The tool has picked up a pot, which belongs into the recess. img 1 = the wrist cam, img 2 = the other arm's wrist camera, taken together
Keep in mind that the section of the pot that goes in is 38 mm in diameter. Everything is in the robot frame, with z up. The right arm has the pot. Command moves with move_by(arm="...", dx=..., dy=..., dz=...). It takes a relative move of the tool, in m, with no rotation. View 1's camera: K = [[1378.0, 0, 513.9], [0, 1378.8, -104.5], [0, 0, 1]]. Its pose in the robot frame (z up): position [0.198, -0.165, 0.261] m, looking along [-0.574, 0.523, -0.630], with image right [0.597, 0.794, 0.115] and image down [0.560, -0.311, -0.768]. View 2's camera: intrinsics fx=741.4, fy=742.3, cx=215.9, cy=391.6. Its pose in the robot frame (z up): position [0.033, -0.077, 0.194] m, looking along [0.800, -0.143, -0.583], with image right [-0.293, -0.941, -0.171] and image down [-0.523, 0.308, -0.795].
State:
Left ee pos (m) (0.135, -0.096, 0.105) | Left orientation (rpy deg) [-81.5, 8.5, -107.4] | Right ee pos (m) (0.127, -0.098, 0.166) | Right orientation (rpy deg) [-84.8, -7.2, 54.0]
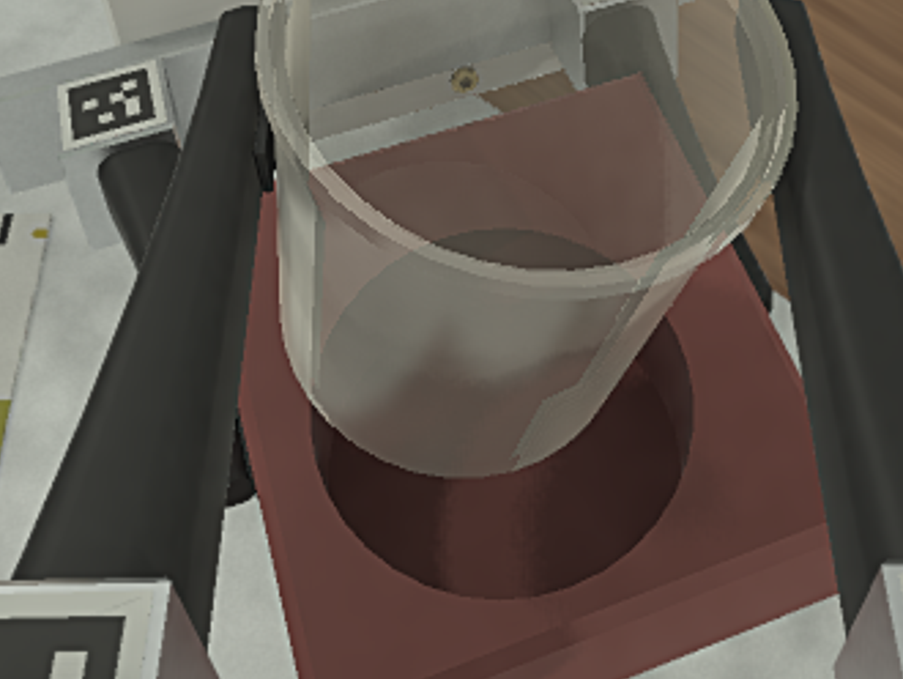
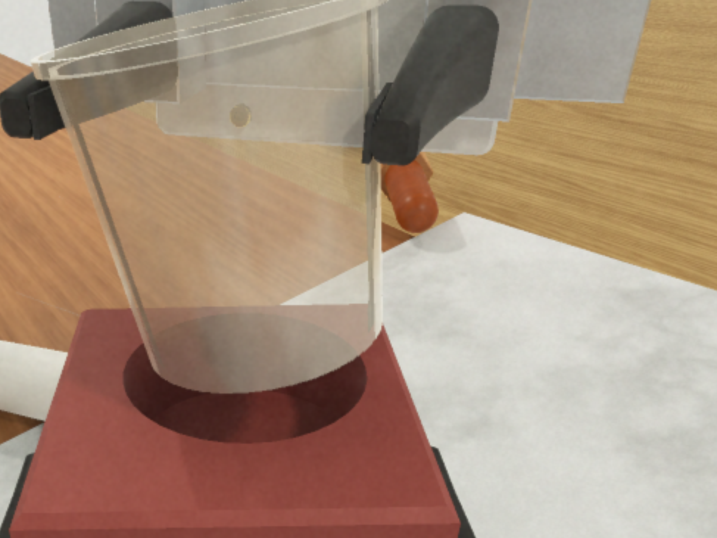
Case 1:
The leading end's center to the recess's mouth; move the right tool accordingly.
move_by(arm="right", dx=0.007, dy=0.003, dz=-0.011)
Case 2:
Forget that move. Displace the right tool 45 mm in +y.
move_by(arm="right", dx=0.000, dy=0.045, dz=0.000)
